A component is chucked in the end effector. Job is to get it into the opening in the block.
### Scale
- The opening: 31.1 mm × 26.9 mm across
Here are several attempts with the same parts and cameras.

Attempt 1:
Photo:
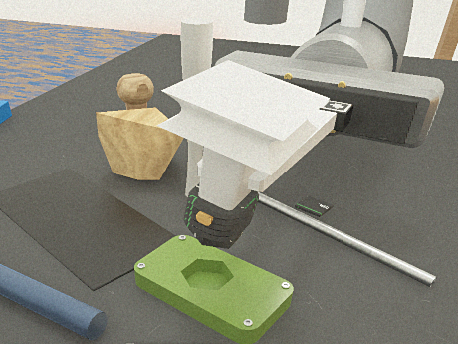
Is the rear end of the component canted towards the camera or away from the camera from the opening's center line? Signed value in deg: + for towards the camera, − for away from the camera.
3
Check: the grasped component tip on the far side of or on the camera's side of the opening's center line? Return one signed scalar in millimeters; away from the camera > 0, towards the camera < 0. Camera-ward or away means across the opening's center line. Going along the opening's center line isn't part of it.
-5.7
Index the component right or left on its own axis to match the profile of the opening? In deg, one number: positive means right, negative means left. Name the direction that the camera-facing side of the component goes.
-9
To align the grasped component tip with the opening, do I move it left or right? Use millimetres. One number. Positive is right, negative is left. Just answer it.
-3.0
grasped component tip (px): [214, 232]
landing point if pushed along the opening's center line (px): [212, 280]

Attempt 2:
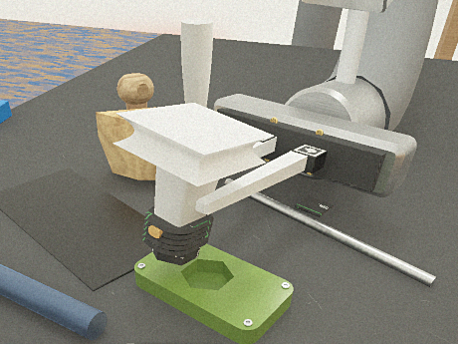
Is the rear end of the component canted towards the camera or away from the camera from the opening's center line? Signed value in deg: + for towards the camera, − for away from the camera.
-4
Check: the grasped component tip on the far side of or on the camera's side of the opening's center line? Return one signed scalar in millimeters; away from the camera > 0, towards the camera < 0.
3.6
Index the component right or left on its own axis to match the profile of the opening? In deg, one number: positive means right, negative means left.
0
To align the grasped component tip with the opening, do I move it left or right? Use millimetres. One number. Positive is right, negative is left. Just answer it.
19.6
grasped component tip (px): [173, 252]
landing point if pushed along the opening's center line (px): [173, 269]

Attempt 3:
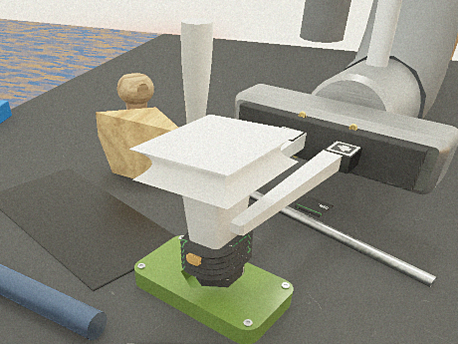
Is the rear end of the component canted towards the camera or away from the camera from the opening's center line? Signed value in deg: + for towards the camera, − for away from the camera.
-3
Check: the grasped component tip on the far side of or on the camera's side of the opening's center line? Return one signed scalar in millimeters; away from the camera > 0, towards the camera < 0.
-14.2
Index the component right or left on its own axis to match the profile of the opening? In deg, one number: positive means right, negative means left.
-1
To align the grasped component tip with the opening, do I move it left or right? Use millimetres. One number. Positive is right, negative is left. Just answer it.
-5.3
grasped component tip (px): [217, 273]
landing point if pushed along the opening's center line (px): [216, 290]

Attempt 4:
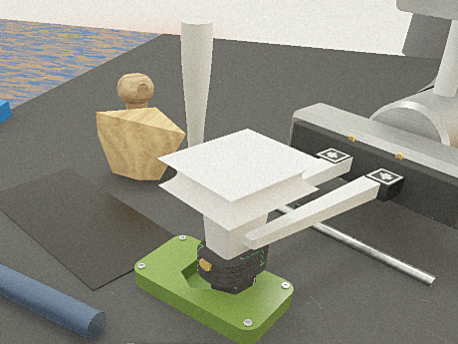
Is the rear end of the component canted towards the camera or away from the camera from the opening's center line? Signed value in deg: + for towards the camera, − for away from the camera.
0
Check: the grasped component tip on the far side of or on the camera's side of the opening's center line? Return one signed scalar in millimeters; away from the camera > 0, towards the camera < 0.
-4.0
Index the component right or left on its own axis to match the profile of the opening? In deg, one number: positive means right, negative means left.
13
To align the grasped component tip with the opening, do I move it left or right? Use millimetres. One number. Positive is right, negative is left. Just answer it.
-13.3
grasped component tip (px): [230, 279]
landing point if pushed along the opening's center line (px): [230, 279]

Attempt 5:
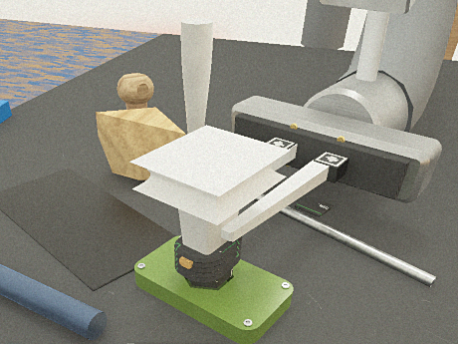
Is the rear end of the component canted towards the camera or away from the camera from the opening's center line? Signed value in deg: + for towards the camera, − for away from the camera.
0
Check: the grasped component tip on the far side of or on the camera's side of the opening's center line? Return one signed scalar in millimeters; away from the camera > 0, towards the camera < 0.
0.0
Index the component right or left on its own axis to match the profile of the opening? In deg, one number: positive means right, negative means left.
0
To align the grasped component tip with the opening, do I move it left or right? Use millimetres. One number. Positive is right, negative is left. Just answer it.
0.0
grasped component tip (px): [207, 273]
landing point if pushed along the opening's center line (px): [207, 274]

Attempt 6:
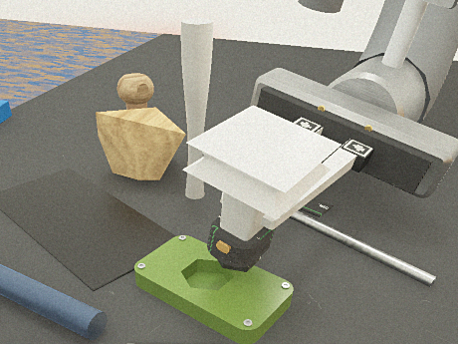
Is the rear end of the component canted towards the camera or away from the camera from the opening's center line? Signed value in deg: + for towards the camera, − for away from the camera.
5
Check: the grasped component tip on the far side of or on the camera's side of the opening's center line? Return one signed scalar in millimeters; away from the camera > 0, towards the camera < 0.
9.3
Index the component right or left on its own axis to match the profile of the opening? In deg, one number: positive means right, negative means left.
-3
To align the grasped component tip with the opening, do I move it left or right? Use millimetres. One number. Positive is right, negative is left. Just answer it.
-15.5
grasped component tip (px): [235, 256]
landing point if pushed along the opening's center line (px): [234, 265]
